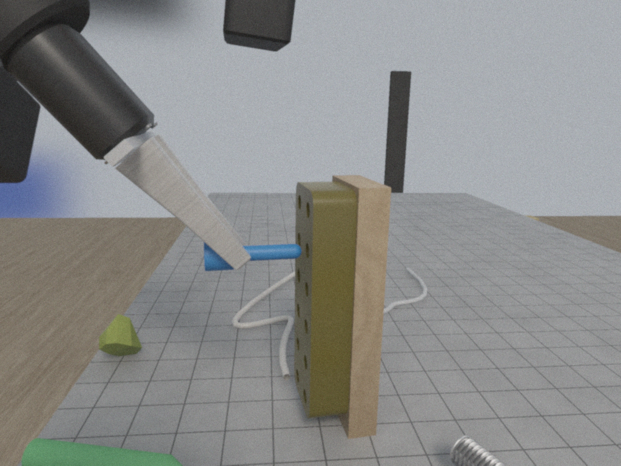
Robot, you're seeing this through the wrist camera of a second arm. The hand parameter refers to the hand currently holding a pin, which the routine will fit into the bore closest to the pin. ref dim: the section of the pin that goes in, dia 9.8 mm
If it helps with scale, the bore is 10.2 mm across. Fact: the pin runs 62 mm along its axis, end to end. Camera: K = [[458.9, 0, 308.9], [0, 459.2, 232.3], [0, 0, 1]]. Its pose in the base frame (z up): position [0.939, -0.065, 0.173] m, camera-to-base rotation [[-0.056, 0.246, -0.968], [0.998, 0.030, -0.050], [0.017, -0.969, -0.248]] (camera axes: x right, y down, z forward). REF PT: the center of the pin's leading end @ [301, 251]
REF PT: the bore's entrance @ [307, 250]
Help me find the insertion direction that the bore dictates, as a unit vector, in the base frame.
[-0.27, 0.96, 0.00]
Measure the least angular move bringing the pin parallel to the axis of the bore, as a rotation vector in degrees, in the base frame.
[0, 0, 0]
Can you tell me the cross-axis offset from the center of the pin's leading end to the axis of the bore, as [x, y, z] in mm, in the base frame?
[0.0, 0.0, 0.0]
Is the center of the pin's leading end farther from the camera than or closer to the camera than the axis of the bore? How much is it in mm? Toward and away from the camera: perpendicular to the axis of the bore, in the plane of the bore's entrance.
Unclear from this view: probably between 8.0 mm closer and 6.0 mm farther. A closer look or another angle would help.
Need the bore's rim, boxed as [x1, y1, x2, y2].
[305, 243, 308, 258]
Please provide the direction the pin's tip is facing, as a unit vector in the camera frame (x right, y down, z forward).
[0.98, -0.03, 0.22]
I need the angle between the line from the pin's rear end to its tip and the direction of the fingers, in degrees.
50°
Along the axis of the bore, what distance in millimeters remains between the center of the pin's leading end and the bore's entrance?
4.0 mm
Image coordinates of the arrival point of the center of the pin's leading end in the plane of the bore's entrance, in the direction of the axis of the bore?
[307, 250]
